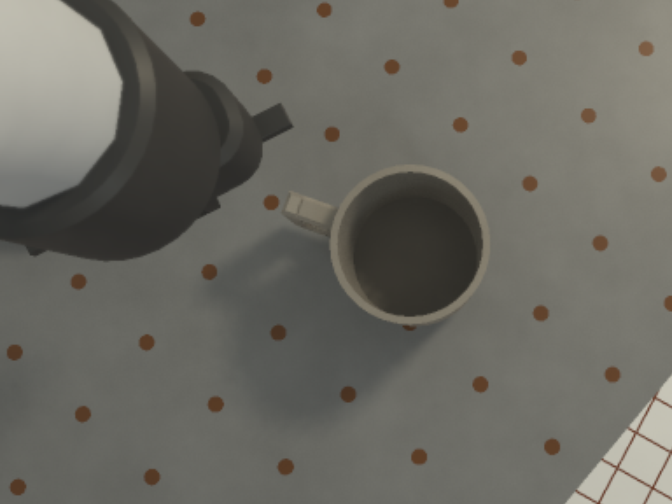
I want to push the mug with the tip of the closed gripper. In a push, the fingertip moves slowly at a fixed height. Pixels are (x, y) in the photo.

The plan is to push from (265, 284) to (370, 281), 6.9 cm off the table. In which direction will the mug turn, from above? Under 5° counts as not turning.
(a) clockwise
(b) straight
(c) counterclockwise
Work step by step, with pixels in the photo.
In the photo, it goes mostly right.
The center of mass is at (402, 248). Projected to the push's height, it's at (399, 242).
The push's line passes below the center of mass.
Pushing right, below the center of mass, turns it counterclockwise.
Answer: c
